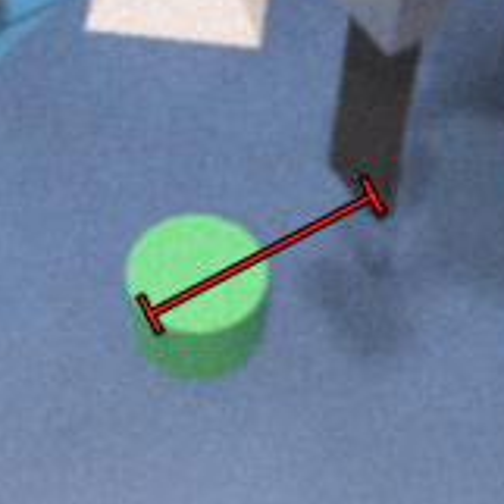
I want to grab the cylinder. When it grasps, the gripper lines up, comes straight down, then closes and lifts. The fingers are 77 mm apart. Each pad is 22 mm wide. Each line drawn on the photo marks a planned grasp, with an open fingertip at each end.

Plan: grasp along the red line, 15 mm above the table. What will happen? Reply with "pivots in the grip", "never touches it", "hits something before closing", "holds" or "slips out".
hits something before closing
